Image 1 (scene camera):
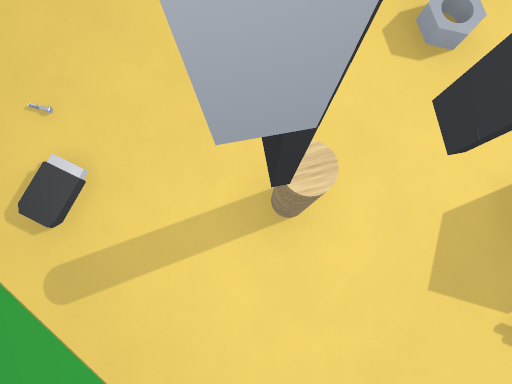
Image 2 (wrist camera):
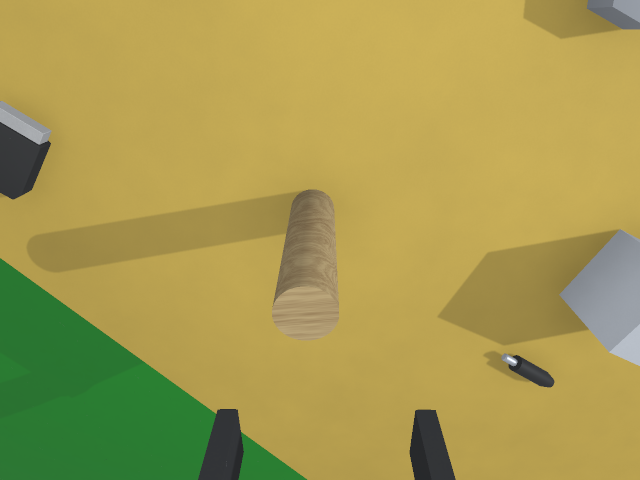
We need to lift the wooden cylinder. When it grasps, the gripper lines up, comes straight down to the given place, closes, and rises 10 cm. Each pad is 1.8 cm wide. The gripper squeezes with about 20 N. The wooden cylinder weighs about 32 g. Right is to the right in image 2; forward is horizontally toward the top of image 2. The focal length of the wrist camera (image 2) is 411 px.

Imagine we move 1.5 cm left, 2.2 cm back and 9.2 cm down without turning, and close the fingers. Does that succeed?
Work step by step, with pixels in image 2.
Open fingertips: [248, 299] and [343, 299]
Their height above the table: 5.5 cm
Way in: clear.
Between the pads: nothing. They close 0.4 cm to the side of it.
Answer: No.
